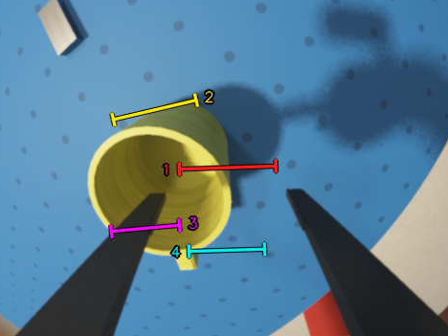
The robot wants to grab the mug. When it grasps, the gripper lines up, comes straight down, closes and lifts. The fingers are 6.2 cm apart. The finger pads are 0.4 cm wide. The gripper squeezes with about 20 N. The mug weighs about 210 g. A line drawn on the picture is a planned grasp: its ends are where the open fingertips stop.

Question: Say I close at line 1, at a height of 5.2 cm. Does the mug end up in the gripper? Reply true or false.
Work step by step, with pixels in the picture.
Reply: Open fingertips: (179, 169) and (275, 166)
Way in: clear.
The fingers overlap it by 3.5 cm from their tips.
Width at the pads: 0.3 cm
Once gripped, the pads press on it head-on.
Weight: about 210 g
Center of mass: (174, 172), 3.8 cm horizontally from the middle of where it's gripped
The pads can hold that.
Answer: true
